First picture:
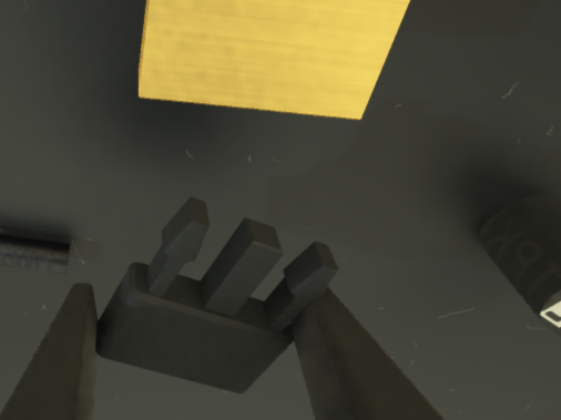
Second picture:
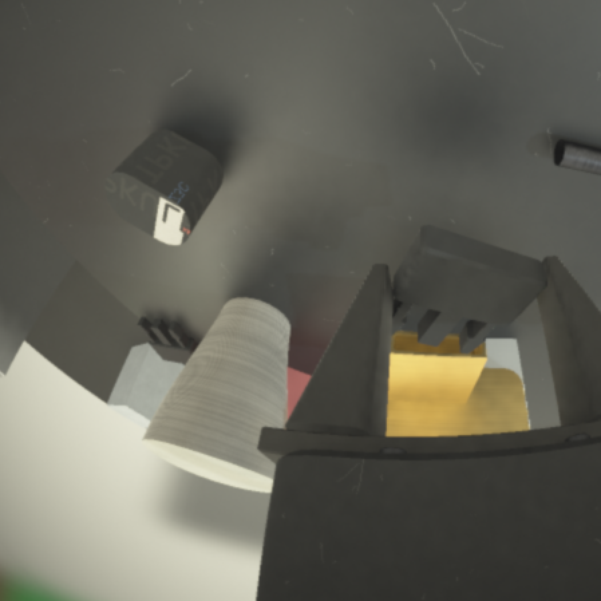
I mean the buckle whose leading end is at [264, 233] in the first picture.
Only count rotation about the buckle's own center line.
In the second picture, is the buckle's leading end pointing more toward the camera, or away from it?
away
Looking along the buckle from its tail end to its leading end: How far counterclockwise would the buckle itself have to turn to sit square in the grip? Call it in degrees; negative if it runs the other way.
0.1
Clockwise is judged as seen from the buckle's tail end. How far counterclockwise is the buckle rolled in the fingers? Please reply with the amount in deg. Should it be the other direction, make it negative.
-0.1
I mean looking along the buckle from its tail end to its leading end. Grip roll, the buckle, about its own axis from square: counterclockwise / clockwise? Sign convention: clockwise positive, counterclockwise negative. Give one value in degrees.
0.1
